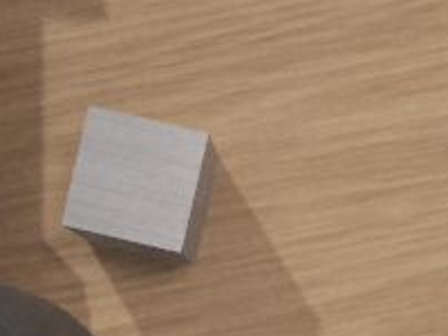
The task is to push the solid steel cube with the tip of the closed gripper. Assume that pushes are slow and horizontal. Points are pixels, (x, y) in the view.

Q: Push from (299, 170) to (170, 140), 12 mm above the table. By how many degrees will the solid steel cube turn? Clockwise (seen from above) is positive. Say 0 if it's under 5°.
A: -51
